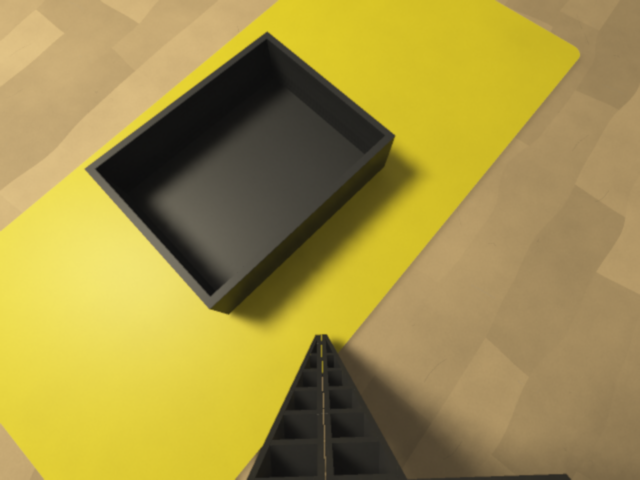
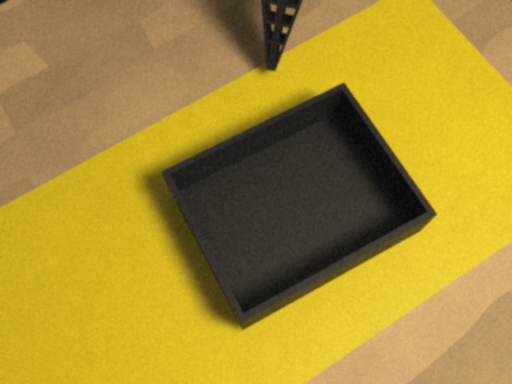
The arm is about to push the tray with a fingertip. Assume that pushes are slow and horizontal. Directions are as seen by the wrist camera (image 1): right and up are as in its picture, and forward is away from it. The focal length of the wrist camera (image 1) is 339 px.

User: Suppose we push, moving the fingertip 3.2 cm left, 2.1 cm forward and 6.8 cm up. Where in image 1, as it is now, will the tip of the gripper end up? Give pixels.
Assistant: [267, 221]

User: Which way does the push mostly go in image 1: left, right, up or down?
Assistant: up

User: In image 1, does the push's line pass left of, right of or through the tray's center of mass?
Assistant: Through it

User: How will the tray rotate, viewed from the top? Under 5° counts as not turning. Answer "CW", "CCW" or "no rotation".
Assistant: no rotation
